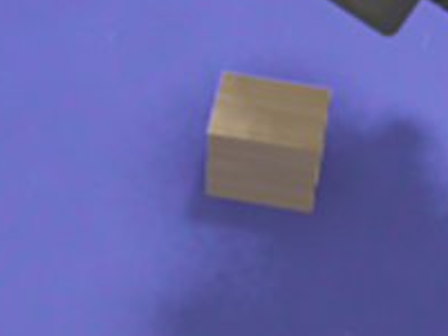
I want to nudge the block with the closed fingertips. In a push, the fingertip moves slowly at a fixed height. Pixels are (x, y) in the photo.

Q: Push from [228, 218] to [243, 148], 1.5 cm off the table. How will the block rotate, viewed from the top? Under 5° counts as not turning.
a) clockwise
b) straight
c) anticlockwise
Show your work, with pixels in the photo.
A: In the photo, it goes mostly up.
The center of mass is at [267, 142]. Projected to the push's height, it's at [266, 151].
The push's line passes left of the center of mass.
Pushing up, left of the center of mass, turns it clockwise.
Answer: a
